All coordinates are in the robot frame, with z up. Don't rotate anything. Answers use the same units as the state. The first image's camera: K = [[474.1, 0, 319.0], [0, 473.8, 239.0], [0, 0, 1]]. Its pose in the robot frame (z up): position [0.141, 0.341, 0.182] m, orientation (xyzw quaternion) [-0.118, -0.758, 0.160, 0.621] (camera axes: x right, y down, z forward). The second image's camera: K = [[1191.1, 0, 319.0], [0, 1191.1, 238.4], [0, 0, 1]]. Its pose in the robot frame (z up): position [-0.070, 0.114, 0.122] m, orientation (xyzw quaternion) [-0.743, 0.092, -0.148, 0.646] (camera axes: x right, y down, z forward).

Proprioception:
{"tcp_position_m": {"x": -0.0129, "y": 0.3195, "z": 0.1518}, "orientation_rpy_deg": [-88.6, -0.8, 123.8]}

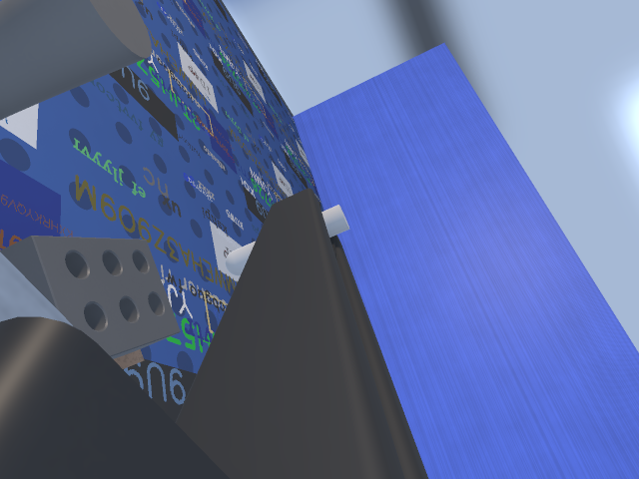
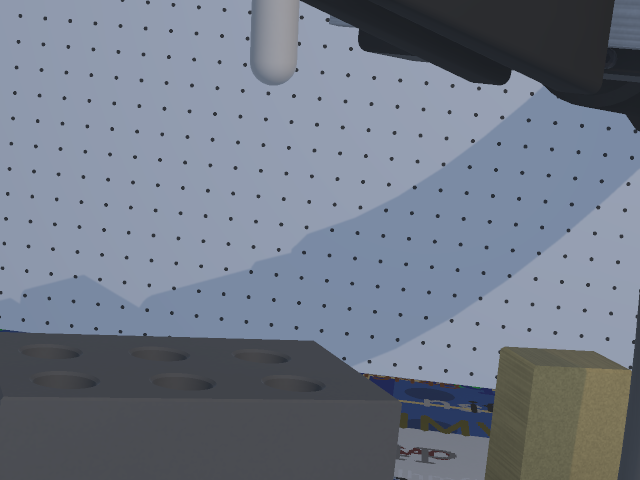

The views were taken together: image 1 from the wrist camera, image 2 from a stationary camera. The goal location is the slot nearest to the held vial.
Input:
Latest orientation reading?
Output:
[-88.6, -0.8, 123.8]
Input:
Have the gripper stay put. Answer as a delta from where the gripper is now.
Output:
{"x": 0.0000, "y": 0.0000, "z": 0.0000}
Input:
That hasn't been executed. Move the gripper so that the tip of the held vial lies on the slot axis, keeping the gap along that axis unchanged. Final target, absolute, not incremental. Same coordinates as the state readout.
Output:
{"x": -0.0107, "y": 0.3172, "z": 0.1518}
